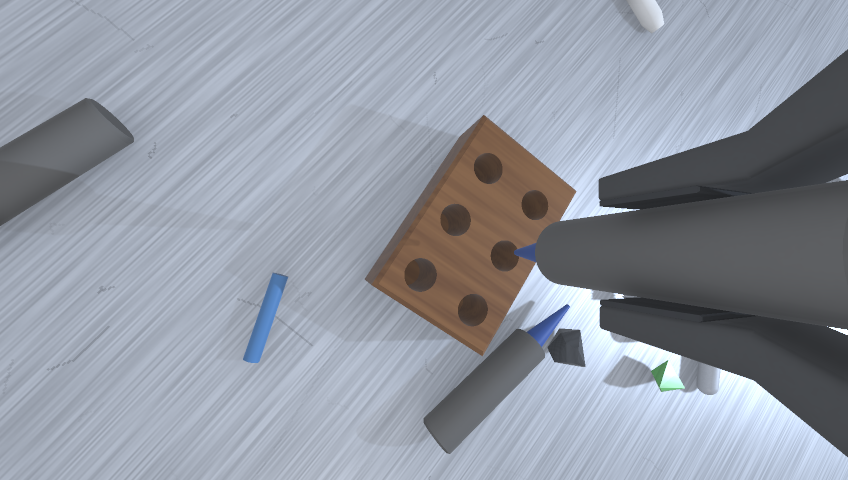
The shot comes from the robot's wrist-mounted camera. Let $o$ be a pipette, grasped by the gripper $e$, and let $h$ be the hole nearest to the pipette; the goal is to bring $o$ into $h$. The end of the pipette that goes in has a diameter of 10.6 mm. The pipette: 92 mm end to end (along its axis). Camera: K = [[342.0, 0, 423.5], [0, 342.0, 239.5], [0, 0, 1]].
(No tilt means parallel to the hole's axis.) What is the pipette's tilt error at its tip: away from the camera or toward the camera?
The tip is off by 3° away from the camera.

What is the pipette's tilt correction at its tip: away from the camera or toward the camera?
The tip needs 3° toward the camera.

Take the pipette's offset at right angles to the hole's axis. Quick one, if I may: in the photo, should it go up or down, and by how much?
Down, 1 mm

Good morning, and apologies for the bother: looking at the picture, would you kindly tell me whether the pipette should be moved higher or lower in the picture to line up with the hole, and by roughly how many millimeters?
Lower, by 1 mm

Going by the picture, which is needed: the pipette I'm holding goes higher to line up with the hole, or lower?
lower

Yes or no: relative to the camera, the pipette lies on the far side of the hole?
No

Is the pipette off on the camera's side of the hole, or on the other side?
the camera's side

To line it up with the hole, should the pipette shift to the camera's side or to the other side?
the other side
